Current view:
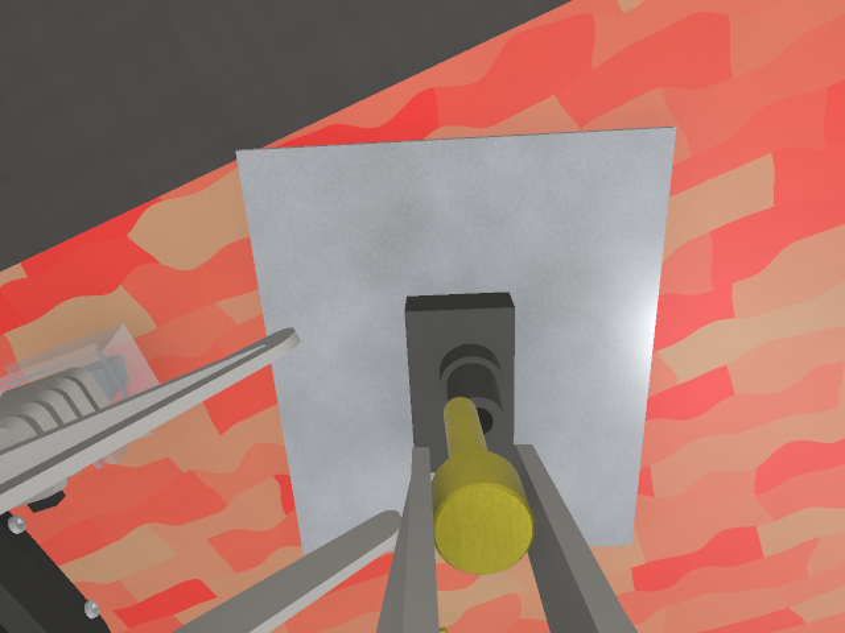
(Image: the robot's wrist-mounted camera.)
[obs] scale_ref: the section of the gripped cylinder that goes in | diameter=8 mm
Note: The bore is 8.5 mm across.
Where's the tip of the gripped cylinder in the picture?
x=460, y=412
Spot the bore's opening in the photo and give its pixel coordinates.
x=476, y=421
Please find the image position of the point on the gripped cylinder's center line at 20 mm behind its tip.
x=467, y=450
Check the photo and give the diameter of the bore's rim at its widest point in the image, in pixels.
33
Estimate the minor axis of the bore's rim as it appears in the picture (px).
28
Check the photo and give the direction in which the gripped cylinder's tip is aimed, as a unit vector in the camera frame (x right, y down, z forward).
[-0.01, -0.22, 0.98]
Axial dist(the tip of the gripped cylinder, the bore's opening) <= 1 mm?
no
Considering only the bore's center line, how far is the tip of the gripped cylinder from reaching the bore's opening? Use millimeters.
7.1 mm
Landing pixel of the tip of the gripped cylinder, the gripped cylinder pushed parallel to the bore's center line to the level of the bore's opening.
x=458, y=397
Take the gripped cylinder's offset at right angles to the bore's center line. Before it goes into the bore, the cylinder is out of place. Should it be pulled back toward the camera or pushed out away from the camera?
Pushed out
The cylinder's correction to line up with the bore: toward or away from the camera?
Away
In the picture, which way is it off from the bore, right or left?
left
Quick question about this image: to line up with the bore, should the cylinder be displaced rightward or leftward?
It should be displaced rightward.
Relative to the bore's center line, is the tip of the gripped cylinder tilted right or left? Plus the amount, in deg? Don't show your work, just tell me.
3° left
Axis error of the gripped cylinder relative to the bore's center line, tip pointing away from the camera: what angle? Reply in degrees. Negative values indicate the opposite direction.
9
